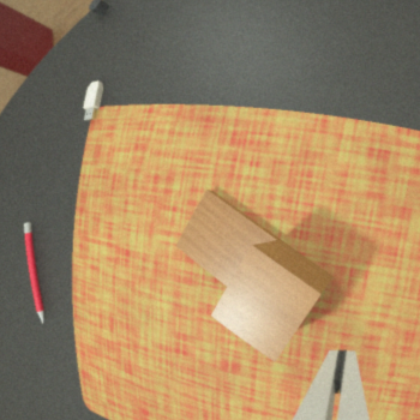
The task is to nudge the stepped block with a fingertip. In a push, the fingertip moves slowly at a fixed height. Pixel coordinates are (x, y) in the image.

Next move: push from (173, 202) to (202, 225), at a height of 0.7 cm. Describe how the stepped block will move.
It slides along with almost no turn.
